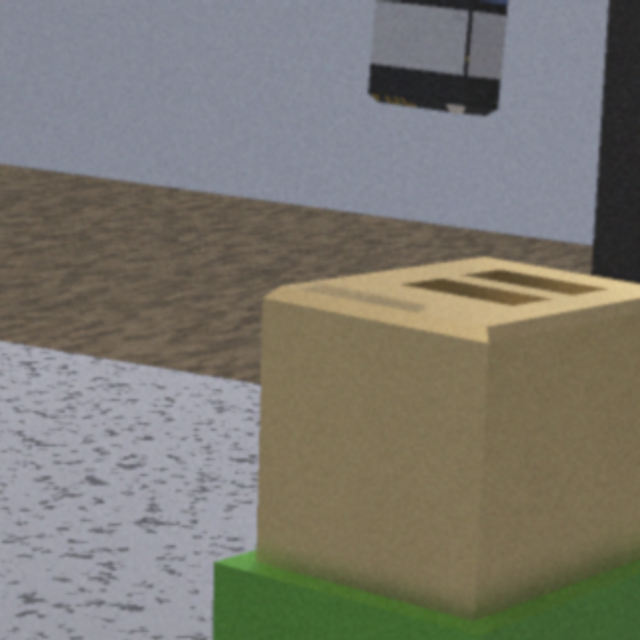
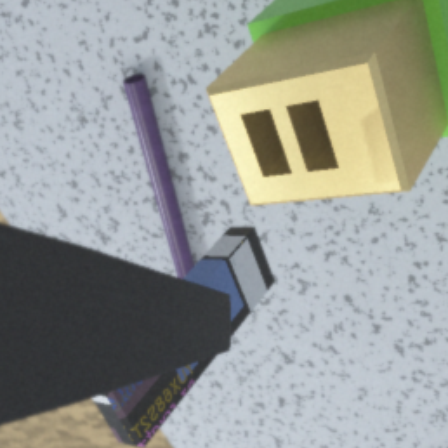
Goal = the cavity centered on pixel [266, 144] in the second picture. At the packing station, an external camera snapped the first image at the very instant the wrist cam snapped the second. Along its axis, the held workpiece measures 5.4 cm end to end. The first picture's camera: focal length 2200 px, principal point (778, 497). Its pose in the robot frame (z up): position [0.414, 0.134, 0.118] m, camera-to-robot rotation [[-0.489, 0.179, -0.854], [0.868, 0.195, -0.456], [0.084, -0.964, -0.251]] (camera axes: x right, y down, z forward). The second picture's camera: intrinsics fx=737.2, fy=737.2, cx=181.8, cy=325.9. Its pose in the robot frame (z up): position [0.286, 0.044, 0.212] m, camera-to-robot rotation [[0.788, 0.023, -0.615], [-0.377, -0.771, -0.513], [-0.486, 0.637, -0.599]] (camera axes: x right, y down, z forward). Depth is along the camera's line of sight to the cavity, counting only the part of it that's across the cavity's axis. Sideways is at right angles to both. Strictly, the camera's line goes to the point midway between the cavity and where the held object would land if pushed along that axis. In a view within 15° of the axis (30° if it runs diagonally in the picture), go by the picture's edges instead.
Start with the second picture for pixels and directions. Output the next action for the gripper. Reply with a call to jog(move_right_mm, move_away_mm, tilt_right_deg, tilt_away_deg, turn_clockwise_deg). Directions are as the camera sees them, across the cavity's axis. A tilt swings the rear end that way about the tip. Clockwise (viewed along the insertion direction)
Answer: jog(-13.3, -10.5, 3, -4, -1)
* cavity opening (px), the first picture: (535, 282)
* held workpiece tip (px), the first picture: (432, 109)
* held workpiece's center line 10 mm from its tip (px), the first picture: (439, 27)
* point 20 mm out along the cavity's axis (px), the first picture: (544, 116)
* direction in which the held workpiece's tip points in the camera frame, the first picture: [-0.12, 0.98, 0.18]
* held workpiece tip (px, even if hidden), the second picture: (255, 251)
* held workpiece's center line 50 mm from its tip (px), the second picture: (126, 404)
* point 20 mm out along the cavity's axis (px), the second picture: (227, 189)
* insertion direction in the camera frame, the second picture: [0.49, -0.64, 0.60]
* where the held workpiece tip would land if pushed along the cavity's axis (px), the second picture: (288, 206)
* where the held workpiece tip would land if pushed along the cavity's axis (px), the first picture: (425, 261)
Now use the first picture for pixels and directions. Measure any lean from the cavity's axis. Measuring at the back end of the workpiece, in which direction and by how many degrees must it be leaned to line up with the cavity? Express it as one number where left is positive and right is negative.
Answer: +2°
